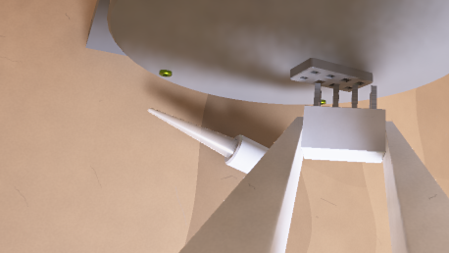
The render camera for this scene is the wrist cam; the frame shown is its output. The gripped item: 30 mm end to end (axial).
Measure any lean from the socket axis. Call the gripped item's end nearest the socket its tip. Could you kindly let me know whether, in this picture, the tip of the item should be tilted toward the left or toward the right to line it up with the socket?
The tip should be tilted toward the left.
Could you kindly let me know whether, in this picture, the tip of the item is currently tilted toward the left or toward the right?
The tip is tilted toward the right.
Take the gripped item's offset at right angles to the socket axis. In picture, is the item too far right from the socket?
Yes
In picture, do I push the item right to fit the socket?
No
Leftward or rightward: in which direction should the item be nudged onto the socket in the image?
Leftward
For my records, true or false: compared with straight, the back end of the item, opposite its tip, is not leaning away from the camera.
True
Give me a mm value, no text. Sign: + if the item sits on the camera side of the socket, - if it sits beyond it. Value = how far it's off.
-4.1
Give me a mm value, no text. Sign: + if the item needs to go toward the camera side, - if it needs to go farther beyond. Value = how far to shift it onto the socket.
4.1
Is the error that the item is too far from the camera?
Yes
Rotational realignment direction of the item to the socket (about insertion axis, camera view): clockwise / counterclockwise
clockwise
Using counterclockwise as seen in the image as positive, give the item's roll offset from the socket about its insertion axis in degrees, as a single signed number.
38
